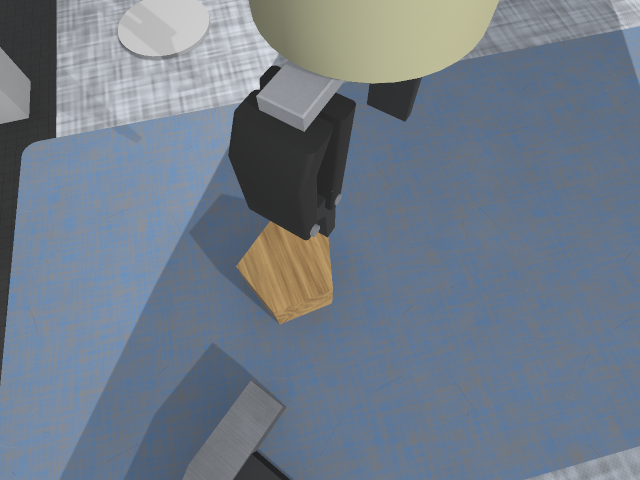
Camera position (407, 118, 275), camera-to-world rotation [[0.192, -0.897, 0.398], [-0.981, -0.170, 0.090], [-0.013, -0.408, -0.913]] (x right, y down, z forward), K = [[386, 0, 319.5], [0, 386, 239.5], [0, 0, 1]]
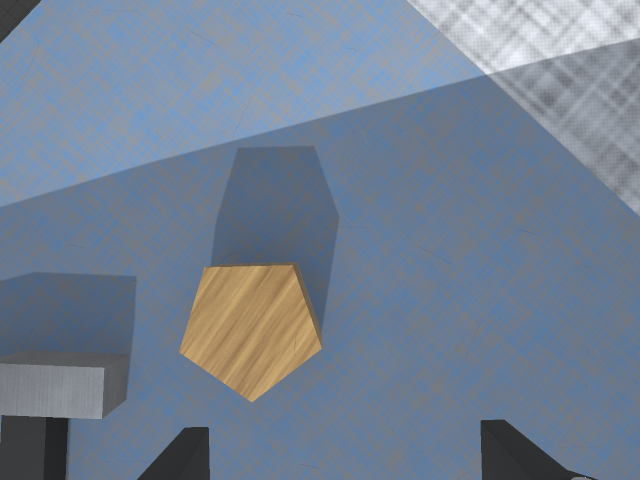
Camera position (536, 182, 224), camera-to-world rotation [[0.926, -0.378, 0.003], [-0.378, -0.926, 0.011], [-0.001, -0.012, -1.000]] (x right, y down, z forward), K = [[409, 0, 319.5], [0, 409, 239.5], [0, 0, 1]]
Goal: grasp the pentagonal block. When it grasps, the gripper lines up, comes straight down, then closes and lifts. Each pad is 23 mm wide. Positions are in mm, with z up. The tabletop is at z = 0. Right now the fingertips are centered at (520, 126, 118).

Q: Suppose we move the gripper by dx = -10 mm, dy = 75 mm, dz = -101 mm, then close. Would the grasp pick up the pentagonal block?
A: No.

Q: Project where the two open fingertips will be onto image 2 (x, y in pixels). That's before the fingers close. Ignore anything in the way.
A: (189, 231) and (327, 227)

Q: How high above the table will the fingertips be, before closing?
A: 17 mm
